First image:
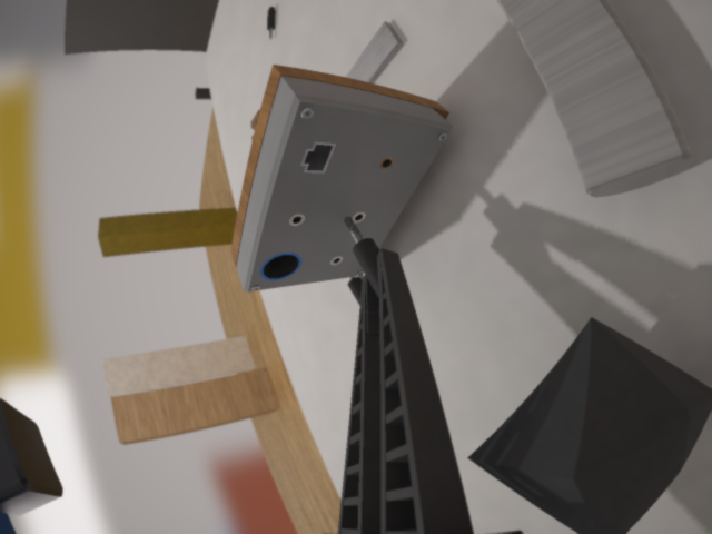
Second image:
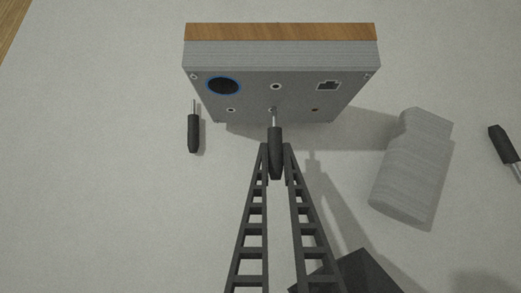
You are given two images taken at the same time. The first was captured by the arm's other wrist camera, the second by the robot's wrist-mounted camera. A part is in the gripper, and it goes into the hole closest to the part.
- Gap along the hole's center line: 1 mm
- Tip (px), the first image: [347, 218]
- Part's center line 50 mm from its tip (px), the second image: [275, 172]
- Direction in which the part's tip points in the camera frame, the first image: [-0.42, -0.77, 0.49]
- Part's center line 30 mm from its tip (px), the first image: [375, 266]
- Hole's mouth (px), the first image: [358, 217]
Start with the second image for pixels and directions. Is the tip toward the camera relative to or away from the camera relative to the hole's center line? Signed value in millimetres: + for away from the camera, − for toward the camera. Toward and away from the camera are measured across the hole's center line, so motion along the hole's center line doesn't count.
-7
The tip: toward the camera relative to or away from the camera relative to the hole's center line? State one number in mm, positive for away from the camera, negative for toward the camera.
-7
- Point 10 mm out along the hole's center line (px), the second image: [272, 121]
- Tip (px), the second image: [274, 106]
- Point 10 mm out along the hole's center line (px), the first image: [367, 231]
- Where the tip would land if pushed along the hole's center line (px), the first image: [346, 217]
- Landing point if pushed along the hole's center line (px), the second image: [274, 105]
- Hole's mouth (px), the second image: [272, 109]
